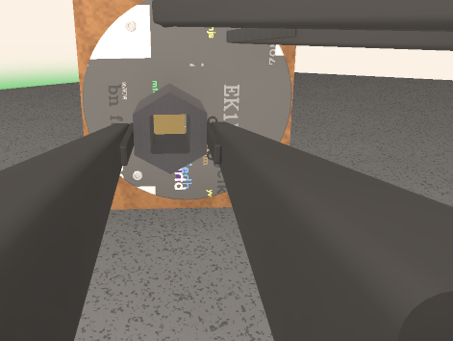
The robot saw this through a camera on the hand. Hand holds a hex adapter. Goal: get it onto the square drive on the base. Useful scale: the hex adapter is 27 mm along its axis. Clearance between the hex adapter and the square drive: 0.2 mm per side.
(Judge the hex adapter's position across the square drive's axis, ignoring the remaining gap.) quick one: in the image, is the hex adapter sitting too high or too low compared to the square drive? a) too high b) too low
a
